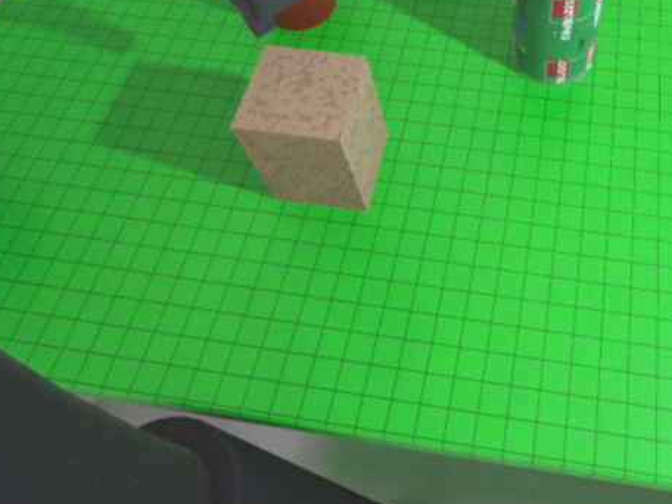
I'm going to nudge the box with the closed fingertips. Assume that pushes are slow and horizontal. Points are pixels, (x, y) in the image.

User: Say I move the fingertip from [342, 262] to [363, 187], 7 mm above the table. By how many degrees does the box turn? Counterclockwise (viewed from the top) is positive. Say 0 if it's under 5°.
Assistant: 32
